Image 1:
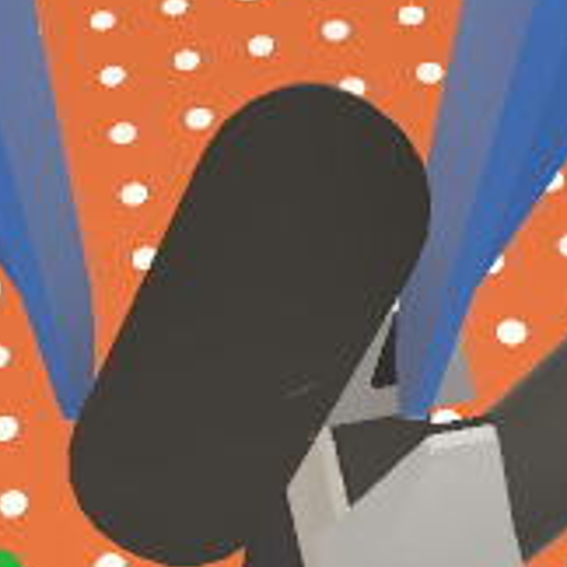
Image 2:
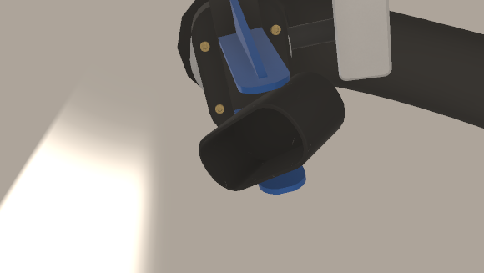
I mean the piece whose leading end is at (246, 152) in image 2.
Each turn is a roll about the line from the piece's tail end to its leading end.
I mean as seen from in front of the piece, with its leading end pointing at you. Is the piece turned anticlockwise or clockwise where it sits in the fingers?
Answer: anticlockwise
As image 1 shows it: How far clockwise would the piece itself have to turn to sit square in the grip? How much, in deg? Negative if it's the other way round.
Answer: -27
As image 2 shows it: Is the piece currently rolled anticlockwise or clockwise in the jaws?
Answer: anticlockwise
